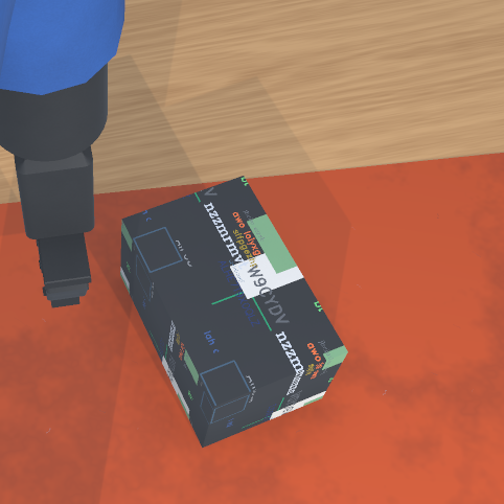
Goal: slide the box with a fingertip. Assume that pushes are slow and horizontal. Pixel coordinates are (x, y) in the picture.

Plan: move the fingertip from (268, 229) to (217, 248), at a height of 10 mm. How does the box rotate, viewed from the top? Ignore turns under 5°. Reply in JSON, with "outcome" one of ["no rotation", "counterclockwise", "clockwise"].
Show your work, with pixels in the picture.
In the picture, it goes mostly left.
The center of mass is at (223, 309). Projected to the push's height, it's at (219, 326).
The push's line passes above the center of mass.
Pushing left, above the center of mass, turns it counterclockwise.
Answer: {"outcome": "counterclockwise"}
